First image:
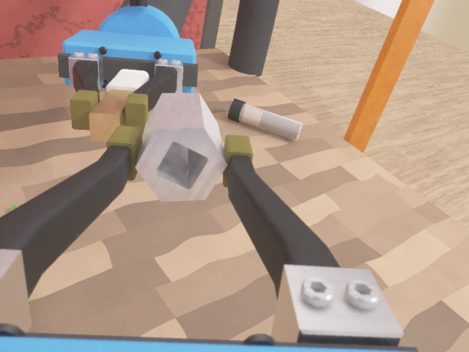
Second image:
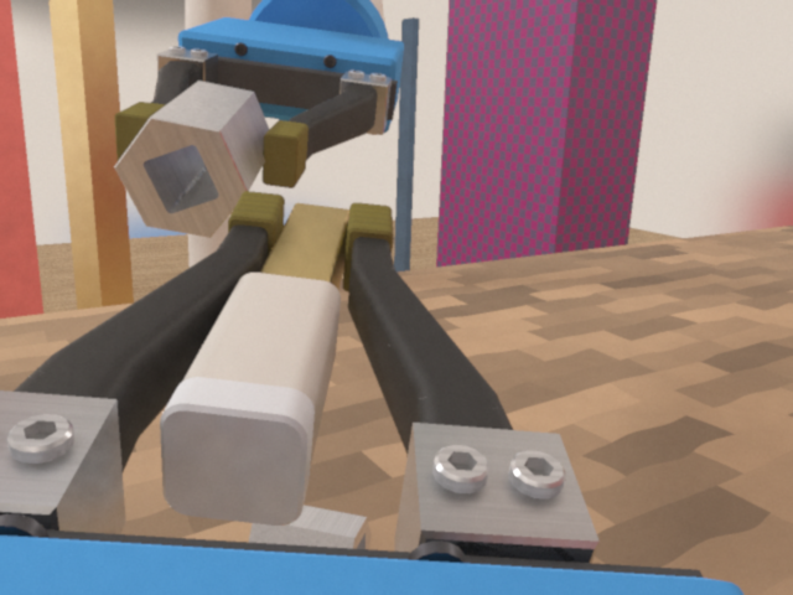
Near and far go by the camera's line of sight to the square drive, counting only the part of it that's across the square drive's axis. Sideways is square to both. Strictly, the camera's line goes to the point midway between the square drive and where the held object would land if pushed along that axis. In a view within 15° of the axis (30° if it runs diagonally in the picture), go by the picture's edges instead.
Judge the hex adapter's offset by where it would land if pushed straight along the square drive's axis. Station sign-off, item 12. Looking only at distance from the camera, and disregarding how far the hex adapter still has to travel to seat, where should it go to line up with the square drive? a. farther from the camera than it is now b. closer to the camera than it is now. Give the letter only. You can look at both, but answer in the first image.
a
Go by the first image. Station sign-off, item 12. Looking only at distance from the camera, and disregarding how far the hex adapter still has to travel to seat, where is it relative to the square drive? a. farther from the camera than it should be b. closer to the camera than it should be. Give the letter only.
b
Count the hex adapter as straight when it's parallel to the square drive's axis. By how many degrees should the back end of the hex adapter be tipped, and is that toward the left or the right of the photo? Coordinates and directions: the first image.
3°, toward the left.
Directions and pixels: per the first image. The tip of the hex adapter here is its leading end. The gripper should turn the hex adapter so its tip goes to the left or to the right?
So the tip goes to the right.
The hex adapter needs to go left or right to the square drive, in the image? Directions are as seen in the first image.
Left
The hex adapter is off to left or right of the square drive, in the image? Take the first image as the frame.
Right
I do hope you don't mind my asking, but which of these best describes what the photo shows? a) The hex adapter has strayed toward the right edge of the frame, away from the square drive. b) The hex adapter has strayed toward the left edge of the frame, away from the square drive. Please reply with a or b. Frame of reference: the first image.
a
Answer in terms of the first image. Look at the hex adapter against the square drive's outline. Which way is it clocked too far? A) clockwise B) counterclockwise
A
